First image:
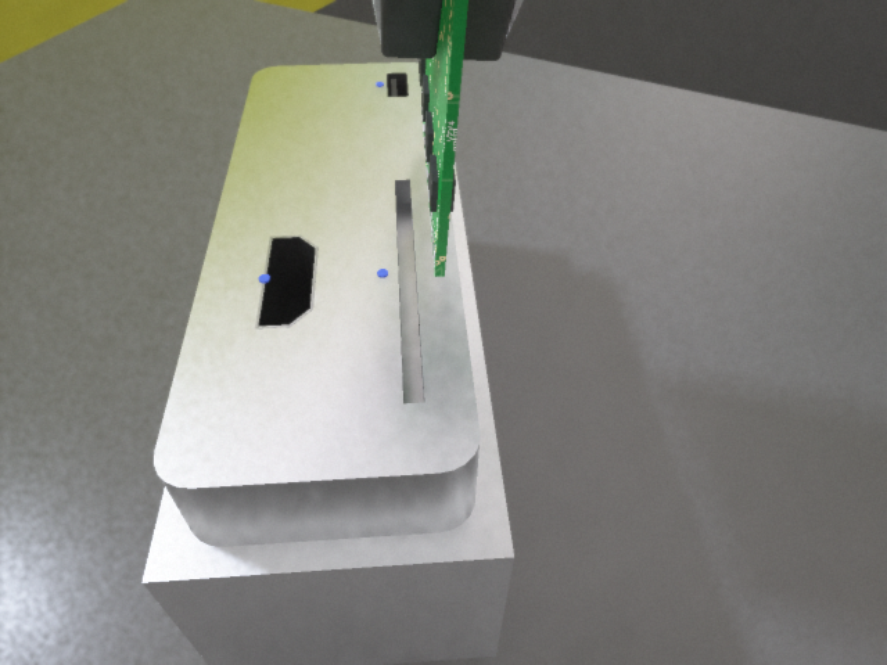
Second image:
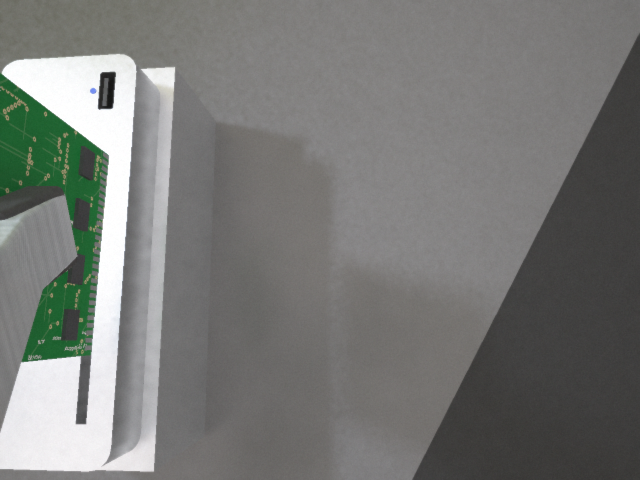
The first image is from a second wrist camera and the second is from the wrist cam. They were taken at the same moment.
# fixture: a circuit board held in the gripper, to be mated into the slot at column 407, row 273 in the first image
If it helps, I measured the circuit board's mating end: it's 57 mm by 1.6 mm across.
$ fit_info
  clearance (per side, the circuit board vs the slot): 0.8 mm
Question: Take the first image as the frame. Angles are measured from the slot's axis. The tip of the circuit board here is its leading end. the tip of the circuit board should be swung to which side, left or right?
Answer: right
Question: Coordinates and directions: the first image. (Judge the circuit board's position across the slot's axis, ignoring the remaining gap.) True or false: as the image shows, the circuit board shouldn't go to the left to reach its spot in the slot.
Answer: False
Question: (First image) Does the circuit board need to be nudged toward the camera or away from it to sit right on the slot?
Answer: Toward it
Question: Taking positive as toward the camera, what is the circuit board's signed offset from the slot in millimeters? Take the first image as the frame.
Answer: -19 mm
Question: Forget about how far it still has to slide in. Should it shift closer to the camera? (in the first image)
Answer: Yes
